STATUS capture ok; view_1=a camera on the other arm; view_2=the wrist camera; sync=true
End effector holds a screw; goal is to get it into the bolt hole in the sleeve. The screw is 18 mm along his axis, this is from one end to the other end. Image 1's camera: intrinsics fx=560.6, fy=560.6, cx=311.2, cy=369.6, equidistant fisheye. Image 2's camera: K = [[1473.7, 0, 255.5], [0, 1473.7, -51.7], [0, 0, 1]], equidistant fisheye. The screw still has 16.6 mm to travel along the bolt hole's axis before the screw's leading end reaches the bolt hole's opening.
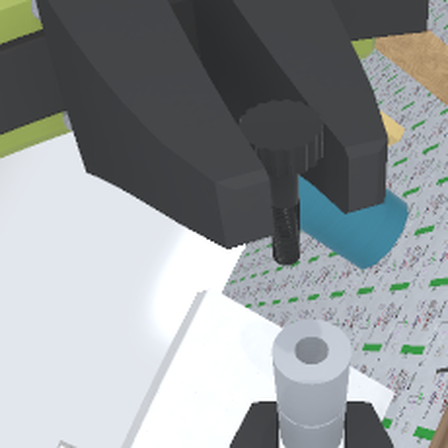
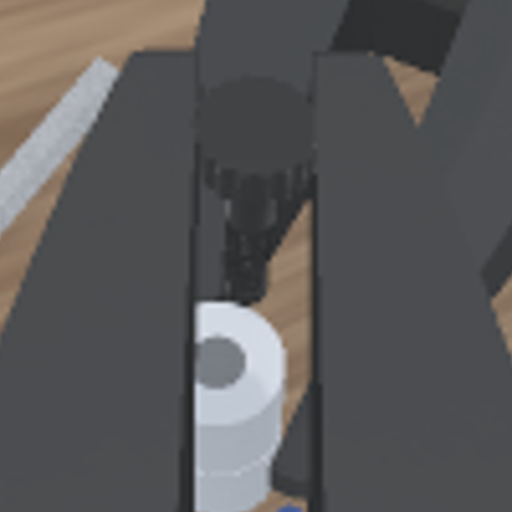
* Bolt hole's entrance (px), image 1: [311, 350]
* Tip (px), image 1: [286, 255]
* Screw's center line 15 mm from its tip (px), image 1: [281, 147]
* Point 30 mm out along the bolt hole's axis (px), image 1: [311, 156]
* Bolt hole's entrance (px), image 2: [216, 362]
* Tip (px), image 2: [244, 288]
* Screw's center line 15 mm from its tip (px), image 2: [254, 152]
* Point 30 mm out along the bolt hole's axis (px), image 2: [208, 161]
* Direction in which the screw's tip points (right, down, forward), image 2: [-0.04, 0.70, 0.72]
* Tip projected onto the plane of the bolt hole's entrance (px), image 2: [244, 383]
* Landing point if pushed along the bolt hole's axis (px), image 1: [291, 346]

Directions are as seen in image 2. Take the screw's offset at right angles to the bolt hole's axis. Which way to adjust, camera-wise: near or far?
Far.

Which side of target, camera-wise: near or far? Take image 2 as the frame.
Near.

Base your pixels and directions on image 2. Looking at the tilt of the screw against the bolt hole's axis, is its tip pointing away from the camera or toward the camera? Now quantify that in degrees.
Toward, 5°

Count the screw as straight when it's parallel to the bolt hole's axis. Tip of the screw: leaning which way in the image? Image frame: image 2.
Left

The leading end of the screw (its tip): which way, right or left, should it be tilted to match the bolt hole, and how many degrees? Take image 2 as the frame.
Right, 2°
